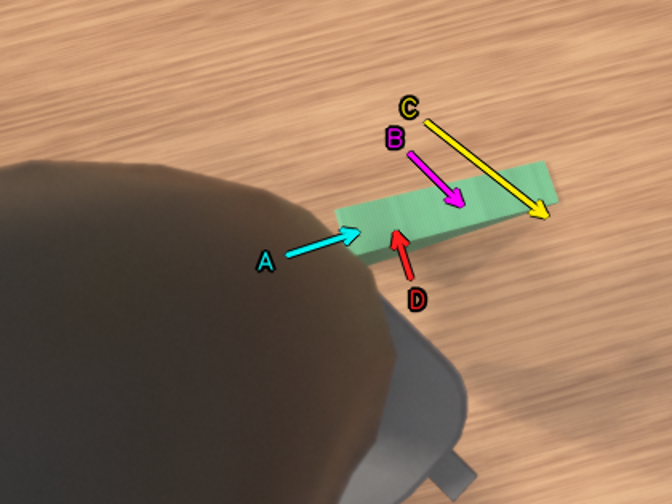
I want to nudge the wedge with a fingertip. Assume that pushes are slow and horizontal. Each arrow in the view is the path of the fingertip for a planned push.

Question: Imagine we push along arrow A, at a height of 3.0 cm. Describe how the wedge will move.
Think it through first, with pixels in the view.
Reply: The push goes from (288, 254) to (356, 232).
In the view, it goes mostly right.
The center of mass is at (423, 218). Projected to the push's height, it's at (421, 212).
The push's line passes through the center of mass.
Pushing right, through the center of mass, slides it with almost no turn.
Answer: It slides along with almost no turn.
